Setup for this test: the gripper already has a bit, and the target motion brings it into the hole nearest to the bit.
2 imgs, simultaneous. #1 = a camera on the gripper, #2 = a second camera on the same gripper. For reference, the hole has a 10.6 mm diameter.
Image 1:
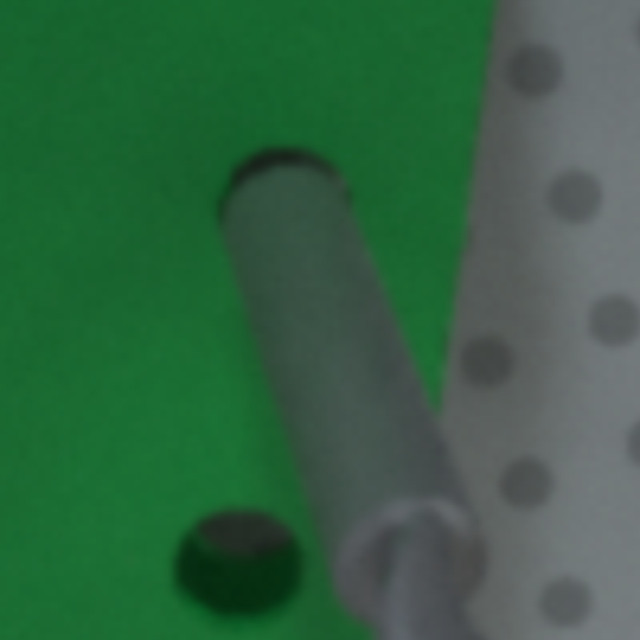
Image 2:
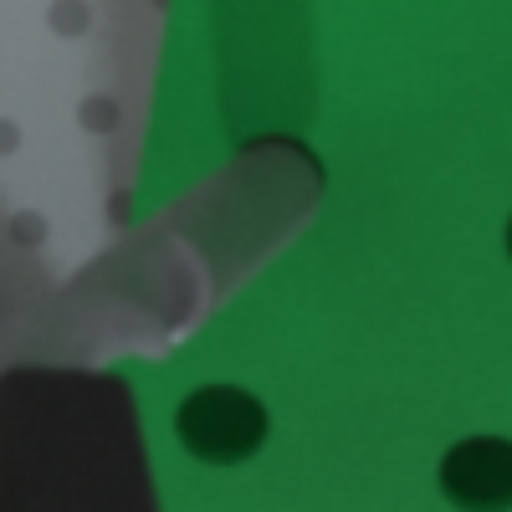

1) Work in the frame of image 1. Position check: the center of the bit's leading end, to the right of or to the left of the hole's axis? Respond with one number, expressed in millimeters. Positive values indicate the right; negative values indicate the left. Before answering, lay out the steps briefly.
Leading end at (284, 218), hole at (285, 211)
Gap along the axis ≈ 2.5 mm
Pushed straight in, it lands at (285, 211)
Its miss has a component of 0.0 px to the right
Scale that way ≈ 12.74 px/mm
Offset = 0.0 / 12.74 = 0.0 mm
=> 0.0
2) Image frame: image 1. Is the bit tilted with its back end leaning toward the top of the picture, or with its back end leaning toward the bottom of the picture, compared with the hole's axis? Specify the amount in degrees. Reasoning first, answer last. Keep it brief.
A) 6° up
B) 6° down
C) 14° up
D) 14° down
Leading end at (284, 218)
50 mm back along its center line: (412, 568)
If it were straight, that would be at (267, 405)
The difference has a component of 179.5 px toward the bottom of the picture
At about 15.05 px/mm, that's 179.5 / 15.05 = 11.9 mm
Its back end leans asin(11.9 / 50) = 14° that way, so its leading end points toward the top of the picture
=> D
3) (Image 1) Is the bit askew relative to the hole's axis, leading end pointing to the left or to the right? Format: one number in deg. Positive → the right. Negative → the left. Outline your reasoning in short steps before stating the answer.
Leading end at (284, 218)
50 mm back along its center line: (412, 568)
If it were straight, that would be at (267, 405)
The difference has a component of 141.0 px to the right
At about 15.84 px/mm, that's 141.0 / 15.84 = 8.9 mm
Its back end leans asin(8.9 / 50) = 10° that way, so its leading end points to the left
=> -10
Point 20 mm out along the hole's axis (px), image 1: (279, 275)
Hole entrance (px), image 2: (274, 181)
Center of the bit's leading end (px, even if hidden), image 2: (273, 191)
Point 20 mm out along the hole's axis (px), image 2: (266, 265)
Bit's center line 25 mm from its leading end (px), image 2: (219, 235)
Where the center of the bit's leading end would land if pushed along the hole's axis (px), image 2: (274, 181)
